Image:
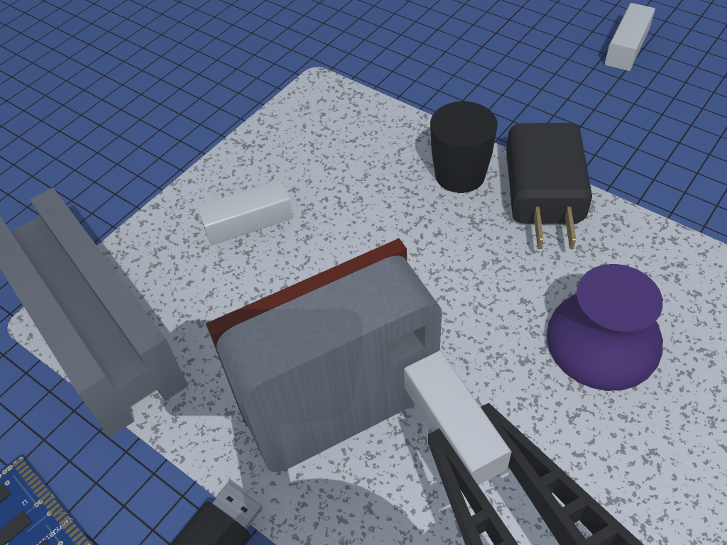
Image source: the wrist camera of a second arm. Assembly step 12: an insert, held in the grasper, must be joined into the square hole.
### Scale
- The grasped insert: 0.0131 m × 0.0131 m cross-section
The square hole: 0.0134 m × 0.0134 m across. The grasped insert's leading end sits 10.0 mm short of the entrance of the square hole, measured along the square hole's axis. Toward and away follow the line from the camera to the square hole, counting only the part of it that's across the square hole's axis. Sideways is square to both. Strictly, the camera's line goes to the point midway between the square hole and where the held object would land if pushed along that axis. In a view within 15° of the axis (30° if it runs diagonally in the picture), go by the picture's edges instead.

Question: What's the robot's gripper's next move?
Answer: It's lined up and straight, so slide it straight in.
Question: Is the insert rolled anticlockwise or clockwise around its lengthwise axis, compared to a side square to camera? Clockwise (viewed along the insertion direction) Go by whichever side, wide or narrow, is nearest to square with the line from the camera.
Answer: Clockwise
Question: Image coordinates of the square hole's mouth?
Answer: (406, 345)
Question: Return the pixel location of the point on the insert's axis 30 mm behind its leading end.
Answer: (475, 449)
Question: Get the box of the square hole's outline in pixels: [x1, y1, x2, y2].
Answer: [387, 325, 425, 365]
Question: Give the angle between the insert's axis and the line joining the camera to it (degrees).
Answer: 65 deg
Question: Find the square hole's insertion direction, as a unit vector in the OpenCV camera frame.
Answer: [-0.46, -0.69, 0.56]
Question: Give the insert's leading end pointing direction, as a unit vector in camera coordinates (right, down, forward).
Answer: [-0.46, -0.69, 0.56]
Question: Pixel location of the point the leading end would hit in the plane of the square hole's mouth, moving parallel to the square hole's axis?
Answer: (406, 345)
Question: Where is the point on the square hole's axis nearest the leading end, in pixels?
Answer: (422, 369)
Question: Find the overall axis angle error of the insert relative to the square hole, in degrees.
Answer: 0 deg
